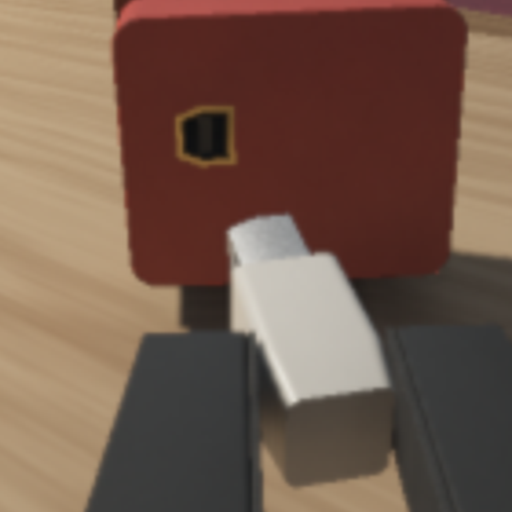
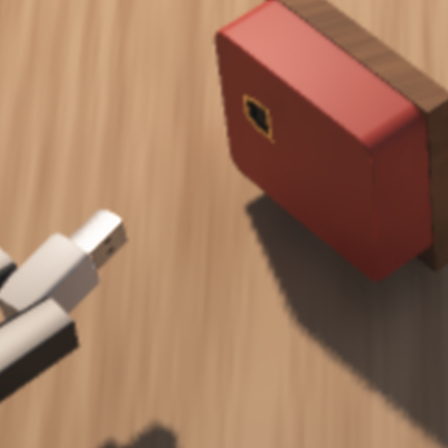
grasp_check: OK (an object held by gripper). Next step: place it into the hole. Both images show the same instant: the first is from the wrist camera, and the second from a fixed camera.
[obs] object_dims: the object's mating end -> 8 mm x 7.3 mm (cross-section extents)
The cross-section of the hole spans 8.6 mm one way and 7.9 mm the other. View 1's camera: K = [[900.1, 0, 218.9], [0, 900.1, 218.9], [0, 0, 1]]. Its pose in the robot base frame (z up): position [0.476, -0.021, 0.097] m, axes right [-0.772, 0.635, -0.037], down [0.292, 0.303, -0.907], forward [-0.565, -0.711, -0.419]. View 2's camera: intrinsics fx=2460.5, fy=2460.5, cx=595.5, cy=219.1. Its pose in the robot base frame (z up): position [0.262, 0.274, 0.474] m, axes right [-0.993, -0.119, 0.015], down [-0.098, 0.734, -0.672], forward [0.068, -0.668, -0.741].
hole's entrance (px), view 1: (205, 136)
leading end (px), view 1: (258, 245)
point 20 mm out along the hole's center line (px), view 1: (206, 181)
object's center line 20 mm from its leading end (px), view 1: (302, 349)
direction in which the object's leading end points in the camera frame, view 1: [-0.18, -0.50, 0.85]
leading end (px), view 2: (114, 222)
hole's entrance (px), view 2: (257, 115)
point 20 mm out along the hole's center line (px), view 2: (193, 157)
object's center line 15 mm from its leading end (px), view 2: (69, 266)
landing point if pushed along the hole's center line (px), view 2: (273, 120)
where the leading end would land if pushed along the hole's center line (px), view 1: (241, 118)
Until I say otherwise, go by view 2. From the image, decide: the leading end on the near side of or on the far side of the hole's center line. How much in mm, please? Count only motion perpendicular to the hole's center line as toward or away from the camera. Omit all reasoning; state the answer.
6.2 mm to the near side
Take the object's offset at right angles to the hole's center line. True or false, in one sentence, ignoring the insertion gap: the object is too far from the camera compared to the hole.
False, it is not too far from the camera.
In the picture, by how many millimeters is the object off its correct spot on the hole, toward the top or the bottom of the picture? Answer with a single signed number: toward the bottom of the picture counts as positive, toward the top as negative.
+3.0 mm
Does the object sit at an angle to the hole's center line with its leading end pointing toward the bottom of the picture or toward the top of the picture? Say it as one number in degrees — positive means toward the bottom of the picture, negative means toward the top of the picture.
-11
